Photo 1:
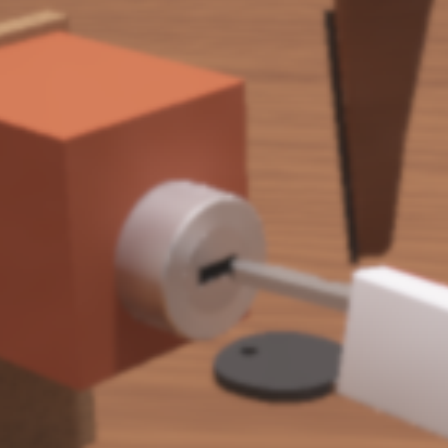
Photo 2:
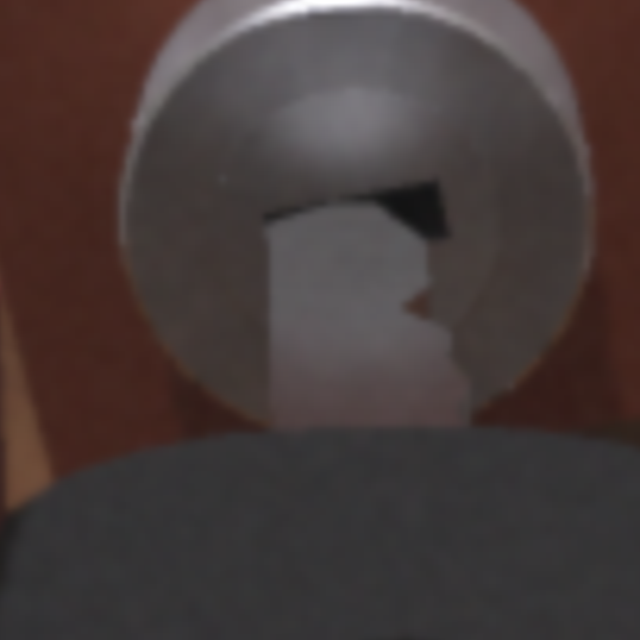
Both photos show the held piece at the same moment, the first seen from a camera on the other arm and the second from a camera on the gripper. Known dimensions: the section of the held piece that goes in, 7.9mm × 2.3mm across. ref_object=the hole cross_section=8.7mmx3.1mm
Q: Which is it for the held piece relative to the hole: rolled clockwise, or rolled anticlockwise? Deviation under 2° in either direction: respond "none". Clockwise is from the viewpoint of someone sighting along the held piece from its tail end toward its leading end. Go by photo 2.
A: Clockwise
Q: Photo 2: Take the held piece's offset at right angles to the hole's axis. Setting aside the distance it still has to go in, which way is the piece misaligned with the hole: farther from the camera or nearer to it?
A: Nearer
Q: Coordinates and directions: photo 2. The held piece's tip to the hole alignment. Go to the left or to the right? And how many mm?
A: 0.2 mm right
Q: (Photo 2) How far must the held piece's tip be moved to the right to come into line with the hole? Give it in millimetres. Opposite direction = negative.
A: 0.2
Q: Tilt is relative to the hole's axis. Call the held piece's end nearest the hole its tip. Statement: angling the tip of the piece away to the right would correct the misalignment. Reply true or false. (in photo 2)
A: true
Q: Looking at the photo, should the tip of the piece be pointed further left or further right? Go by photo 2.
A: It should be pointed further right.
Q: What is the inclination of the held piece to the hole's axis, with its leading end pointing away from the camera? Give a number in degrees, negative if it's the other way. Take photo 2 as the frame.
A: 3
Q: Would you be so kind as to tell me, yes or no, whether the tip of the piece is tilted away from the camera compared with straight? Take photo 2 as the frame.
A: Yes
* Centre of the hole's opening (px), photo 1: [217, 269]
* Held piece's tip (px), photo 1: [236, 268]
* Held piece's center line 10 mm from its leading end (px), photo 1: [287, 281]
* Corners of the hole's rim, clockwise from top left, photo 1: [196, 268], [236, 252], [236, 271], [197, 287]
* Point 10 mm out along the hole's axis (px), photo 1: [264, 286]
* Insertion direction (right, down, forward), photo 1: [-0.75, -0.30, 0.59]
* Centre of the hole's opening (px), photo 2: [356, 226]
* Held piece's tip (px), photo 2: [351, 228]
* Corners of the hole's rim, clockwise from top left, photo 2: [262, 214], [437, 178], [450, 238], [276, 272]
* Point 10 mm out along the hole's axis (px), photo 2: [354, 297]
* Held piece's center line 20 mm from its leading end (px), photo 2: [366, 364]
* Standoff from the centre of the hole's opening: 4.0 mm
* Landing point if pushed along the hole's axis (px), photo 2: [352, 201]
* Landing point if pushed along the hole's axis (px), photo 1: [217, 262]
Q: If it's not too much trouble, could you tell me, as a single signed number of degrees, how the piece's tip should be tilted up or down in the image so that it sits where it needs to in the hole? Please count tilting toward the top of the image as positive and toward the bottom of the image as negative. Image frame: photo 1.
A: +3°
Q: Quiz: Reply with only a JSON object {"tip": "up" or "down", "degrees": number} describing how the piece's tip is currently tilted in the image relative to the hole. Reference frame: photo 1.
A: {"tip": "down", "degrees": 3}
